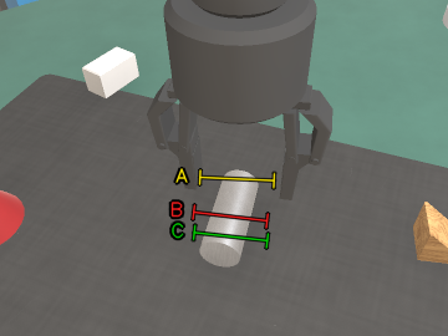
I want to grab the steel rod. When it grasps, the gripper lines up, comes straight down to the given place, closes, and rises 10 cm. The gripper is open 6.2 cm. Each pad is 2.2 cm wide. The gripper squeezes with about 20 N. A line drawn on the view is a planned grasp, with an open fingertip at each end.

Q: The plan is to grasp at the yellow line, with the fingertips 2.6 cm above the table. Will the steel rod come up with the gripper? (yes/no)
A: no
